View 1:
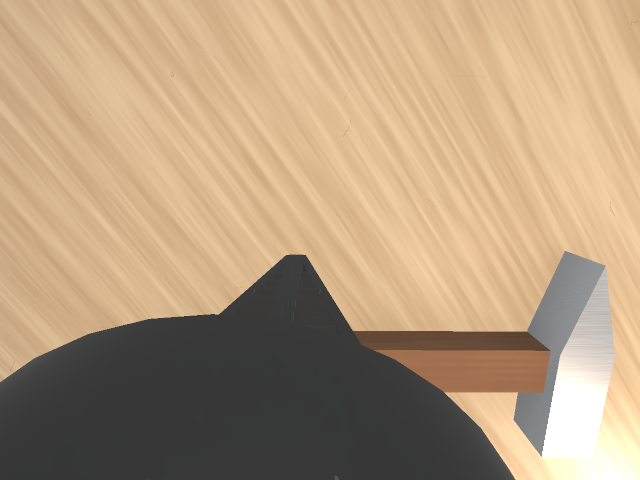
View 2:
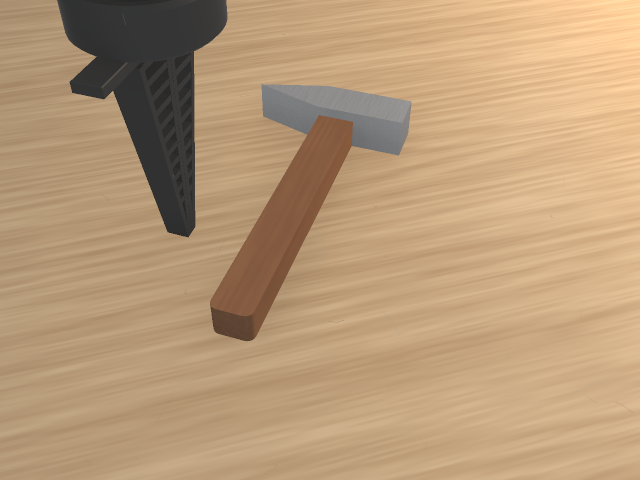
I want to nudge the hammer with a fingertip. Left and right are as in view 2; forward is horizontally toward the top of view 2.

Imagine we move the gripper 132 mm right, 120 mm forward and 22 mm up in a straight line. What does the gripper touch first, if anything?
Nothing
